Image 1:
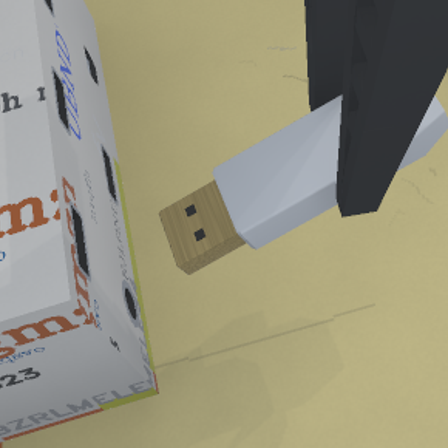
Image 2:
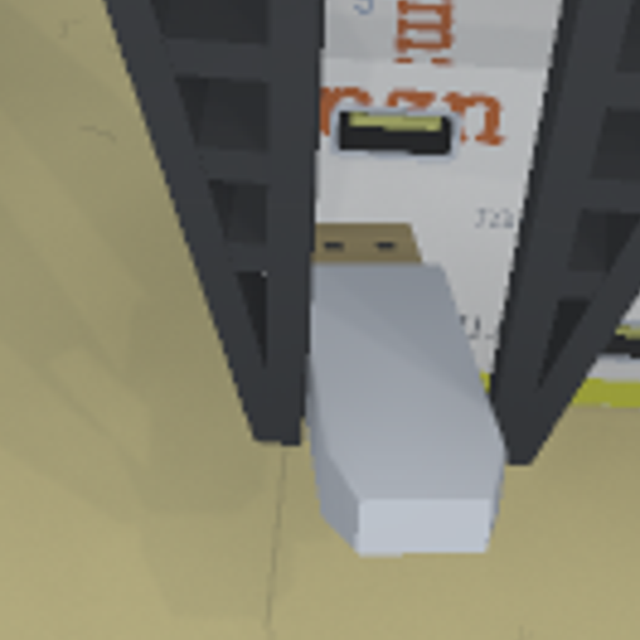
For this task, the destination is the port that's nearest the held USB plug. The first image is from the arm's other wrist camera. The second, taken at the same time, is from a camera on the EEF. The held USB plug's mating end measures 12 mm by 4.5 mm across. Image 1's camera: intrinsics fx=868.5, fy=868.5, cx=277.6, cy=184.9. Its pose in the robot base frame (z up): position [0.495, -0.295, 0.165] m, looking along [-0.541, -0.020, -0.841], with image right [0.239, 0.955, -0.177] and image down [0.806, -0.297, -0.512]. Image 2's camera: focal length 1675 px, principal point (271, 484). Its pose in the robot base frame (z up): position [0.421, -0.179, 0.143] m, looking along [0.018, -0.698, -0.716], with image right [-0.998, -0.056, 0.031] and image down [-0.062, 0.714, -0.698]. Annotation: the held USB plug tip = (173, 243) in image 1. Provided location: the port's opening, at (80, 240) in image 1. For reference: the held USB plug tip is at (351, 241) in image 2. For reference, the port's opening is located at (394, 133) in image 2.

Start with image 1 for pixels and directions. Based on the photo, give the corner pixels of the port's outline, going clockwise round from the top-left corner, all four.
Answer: (70, 204), (81, 217), (89, 278), (78, 265)
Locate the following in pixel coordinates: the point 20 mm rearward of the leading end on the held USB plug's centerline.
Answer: (272, 187)
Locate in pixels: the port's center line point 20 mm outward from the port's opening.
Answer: (190, 206)
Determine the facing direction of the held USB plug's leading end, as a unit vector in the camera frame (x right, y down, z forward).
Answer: [-0.86, 0.49, 0.12]
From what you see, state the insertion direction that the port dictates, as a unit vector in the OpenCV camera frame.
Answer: [-0.96, 0.30, 0.02]
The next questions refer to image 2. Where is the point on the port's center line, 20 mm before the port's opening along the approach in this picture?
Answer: (393, 246)
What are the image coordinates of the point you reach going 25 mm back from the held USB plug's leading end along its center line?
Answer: (382, 361)
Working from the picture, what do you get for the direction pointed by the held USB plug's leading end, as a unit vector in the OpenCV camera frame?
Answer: [-0.07, -0.56, 0.82]
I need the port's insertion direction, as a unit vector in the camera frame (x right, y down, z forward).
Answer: [0.06, -0.71, 0.70]
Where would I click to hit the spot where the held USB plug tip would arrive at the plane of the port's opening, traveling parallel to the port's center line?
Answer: (355, 157)
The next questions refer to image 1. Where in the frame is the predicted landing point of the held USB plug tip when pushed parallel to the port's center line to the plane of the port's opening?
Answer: (89, 269)
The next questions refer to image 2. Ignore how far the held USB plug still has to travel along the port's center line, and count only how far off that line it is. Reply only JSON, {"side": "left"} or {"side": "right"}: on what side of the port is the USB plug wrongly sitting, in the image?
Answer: {"side": "left"}
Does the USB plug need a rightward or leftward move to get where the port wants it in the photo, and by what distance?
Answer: Rightward, 4 mm
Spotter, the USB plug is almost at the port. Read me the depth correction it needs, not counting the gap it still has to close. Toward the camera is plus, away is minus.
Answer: +3 mm
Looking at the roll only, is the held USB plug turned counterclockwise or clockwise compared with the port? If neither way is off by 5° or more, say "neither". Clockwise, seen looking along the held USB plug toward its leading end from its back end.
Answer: neither
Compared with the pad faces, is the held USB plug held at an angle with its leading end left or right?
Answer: Left
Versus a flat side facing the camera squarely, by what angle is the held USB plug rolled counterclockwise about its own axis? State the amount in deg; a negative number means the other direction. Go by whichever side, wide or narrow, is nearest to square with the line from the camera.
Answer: -16
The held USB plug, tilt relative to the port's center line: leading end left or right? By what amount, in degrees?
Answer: Left, 8°
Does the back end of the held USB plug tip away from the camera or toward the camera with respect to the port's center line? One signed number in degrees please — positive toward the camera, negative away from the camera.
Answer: 11
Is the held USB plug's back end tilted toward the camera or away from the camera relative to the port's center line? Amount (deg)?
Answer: Toward, 11°
